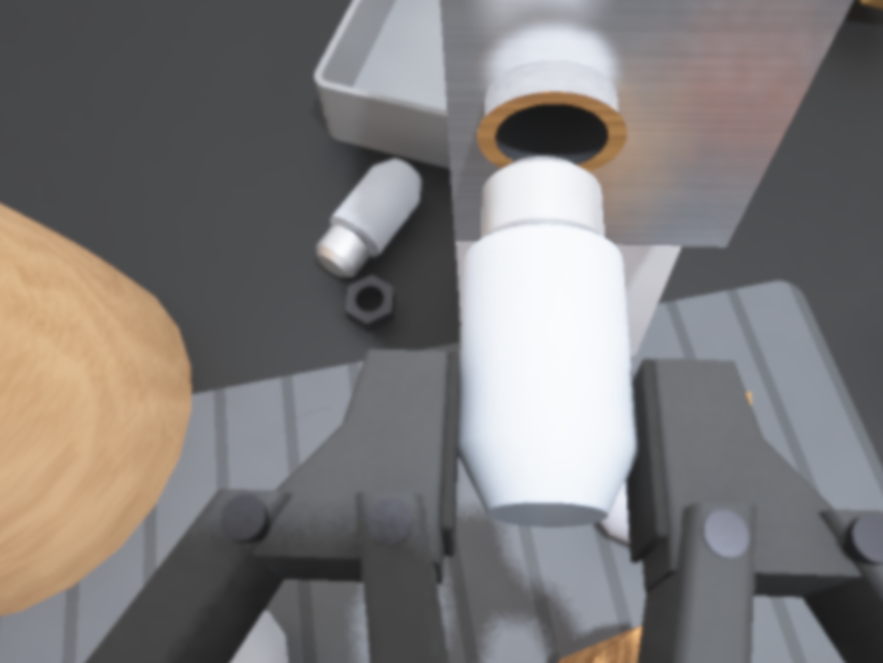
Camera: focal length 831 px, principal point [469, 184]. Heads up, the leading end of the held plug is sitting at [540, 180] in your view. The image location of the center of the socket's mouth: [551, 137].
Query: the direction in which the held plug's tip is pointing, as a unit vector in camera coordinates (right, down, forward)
[0.03, -0.84, 0.55]
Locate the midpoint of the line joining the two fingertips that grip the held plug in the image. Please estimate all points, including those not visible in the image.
[544, 380]
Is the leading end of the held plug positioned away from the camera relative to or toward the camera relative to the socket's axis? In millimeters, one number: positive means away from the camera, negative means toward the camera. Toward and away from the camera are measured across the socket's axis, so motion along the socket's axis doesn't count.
-1.8
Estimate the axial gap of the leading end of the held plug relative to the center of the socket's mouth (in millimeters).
8.9 mm
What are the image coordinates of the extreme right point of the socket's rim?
[608, 136]
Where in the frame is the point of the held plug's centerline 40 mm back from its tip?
[546, 457]
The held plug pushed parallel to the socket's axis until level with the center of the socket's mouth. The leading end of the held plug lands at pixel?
[540, 131]
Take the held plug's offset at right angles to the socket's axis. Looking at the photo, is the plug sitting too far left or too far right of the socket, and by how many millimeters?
Too far left, 1.7 mm
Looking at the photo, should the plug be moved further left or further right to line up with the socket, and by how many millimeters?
Further right, 1.7 mm
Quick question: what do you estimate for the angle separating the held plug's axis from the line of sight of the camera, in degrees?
57 degrees
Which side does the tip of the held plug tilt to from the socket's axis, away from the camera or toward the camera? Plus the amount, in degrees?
away, 1 degree
